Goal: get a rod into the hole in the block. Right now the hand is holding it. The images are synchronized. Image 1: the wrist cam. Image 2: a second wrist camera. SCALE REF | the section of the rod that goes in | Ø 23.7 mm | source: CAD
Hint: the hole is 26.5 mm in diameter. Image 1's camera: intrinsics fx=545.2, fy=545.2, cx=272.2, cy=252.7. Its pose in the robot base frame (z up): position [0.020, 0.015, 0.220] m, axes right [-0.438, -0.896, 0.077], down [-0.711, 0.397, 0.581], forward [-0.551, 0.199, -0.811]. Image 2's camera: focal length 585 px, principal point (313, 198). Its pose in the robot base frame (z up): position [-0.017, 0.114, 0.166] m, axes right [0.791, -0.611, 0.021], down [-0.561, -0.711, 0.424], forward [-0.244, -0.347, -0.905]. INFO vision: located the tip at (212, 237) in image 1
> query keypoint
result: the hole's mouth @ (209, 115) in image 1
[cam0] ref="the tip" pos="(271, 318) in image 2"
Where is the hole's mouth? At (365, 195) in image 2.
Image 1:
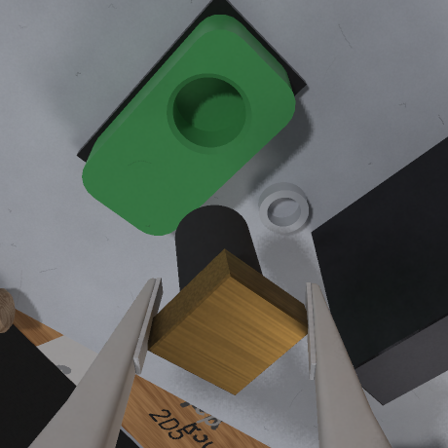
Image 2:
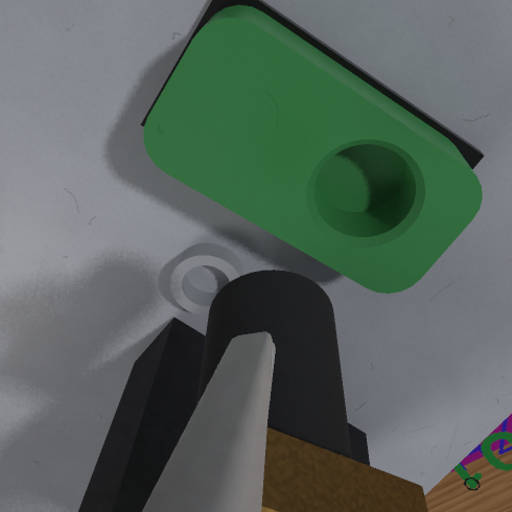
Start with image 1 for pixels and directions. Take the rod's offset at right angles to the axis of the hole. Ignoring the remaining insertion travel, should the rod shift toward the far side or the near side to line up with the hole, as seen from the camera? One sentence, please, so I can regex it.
It should shift toward the near side.
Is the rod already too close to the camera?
No
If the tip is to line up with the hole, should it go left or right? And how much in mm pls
2.3 mm left
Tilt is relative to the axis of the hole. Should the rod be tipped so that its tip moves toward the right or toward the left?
Its tip should move toward the right.
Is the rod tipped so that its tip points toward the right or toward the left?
Its tip points toward the left.
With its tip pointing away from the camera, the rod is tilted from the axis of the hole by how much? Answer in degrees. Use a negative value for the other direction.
+1
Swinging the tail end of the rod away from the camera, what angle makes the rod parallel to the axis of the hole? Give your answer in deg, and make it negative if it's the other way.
+1
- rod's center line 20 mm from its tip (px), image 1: (219, 274)
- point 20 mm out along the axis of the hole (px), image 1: (208, 138)
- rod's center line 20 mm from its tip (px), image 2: (271, 406)
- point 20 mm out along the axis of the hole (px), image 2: (374, 233)
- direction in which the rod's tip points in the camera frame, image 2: [-0.06, -0.52, 0.85]
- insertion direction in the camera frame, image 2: [-0.02, -0.42, 0.91]
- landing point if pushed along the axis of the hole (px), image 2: (279, 213)
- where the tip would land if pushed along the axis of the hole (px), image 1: (214, 172)
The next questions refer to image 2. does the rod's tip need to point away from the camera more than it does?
yes
